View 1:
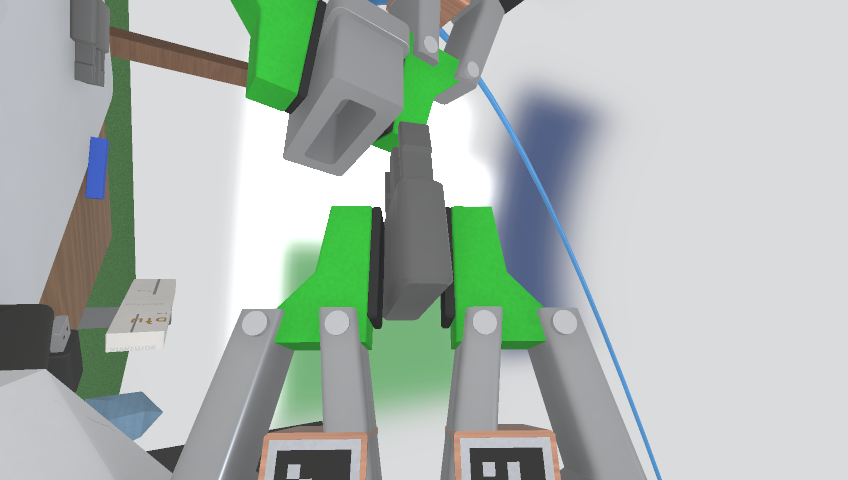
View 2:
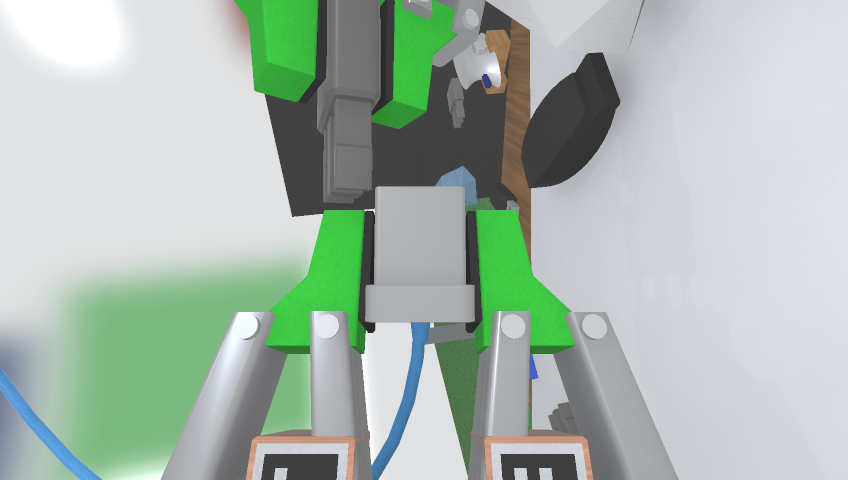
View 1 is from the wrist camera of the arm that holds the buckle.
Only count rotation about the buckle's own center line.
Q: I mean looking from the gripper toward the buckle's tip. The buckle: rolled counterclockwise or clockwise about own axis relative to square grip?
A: clockwise
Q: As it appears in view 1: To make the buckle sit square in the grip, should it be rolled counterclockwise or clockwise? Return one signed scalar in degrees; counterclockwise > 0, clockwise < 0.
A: 13
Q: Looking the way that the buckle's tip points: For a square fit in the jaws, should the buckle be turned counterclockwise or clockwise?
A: counterclockwise
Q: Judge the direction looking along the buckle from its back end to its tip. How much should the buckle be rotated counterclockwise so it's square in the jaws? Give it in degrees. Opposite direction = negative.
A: 13
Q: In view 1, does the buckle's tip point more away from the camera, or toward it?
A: away
